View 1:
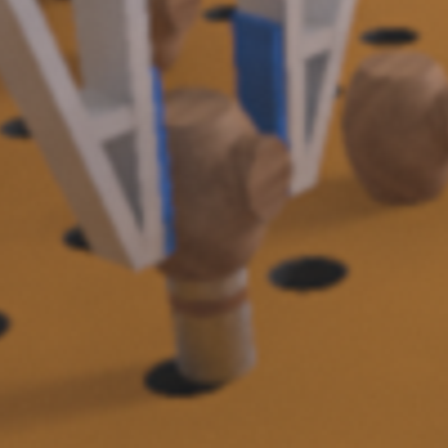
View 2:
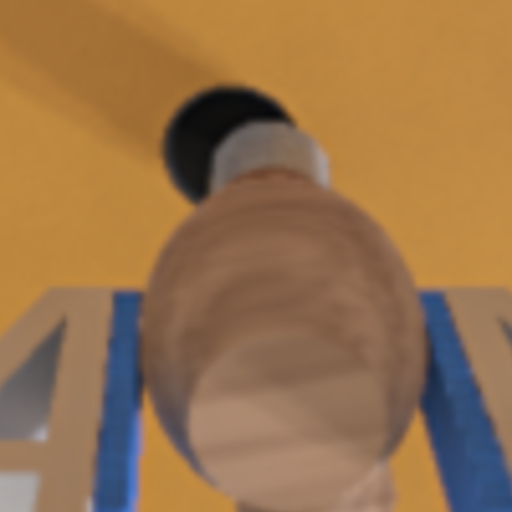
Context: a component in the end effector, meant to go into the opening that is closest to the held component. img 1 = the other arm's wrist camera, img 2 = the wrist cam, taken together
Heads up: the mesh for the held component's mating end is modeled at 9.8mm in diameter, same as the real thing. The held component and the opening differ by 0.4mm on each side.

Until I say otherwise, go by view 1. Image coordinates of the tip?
[217, 365]
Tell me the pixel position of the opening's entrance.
[189, 375]
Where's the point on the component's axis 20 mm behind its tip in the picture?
[199, 228]
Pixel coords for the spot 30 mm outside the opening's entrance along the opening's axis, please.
[159, 162]
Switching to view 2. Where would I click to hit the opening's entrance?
[231, 150]
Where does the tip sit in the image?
[270, 175]
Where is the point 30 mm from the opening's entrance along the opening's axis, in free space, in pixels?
[237, 324]
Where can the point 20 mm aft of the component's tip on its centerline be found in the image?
[277, 288]
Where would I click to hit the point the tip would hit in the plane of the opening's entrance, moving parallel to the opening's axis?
[269, 172]
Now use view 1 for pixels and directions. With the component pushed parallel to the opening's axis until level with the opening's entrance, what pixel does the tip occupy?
[218, 368]
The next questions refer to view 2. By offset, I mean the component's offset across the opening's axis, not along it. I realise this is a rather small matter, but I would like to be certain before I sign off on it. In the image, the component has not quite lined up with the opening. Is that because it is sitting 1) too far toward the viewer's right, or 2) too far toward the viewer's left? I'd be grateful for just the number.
1
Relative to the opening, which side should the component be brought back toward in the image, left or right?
Left
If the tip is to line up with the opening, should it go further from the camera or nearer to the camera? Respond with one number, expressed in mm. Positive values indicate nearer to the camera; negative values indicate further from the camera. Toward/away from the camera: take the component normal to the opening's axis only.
2.1
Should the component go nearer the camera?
Yes
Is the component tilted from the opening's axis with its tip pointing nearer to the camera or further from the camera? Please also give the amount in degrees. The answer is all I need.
1° nearer
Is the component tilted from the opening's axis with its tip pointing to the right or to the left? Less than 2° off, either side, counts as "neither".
neither
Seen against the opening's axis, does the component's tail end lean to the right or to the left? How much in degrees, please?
1° left
